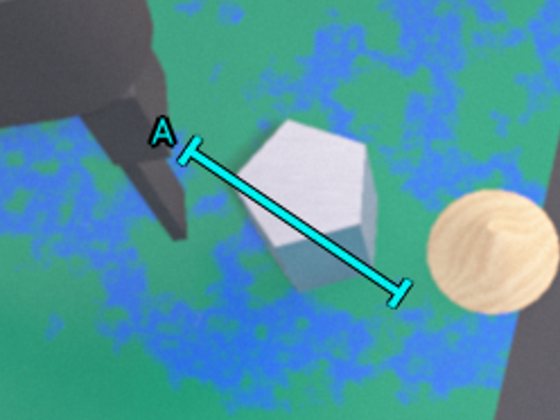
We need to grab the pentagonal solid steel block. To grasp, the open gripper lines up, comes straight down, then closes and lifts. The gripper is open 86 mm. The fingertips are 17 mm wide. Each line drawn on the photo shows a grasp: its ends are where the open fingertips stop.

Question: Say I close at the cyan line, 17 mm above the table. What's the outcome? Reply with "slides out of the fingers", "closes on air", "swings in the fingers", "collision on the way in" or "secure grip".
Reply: secure grip
